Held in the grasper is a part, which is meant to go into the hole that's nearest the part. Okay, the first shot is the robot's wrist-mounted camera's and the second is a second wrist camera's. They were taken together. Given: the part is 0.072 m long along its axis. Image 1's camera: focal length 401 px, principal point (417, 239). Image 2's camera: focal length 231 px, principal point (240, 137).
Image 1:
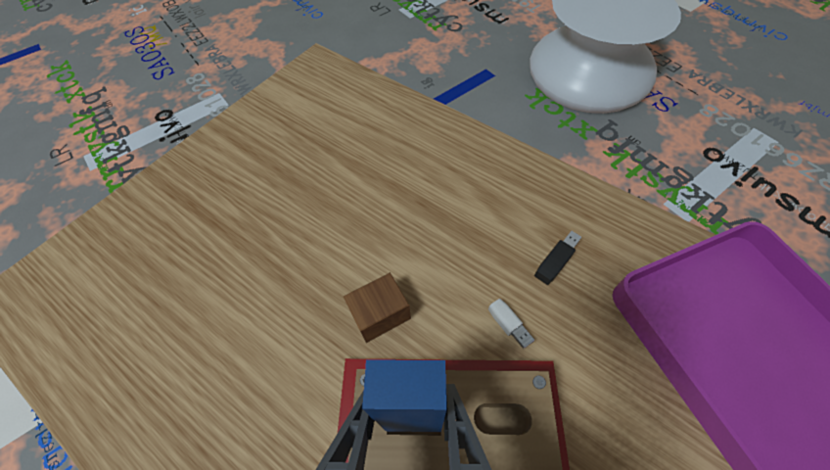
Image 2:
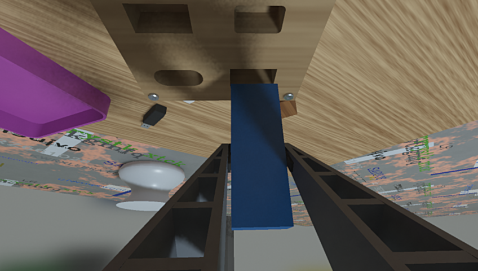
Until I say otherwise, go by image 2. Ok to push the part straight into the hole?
Yes. It's lined up and straight, so push it straight in.
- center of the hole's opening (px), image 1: (414, 417)
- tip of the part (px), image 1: (413, 414)
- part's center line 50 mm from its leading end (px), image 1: (408, 395)
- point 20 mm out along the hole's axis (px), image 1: (412, 411)
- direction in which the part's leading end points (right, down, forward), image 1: [0.03, 0.51, 0.86]
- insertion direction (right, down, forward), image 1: [0.03, 0.51, 0.86]
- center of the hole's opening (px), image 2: (252, 78)
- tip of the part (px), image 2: (253, 92)
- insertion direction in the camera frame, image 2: [-0.02, -0.90, 0.43]
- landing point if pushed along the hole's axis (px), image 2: (252, 78)
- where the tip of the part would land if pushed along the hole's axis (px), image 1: (414, 416)
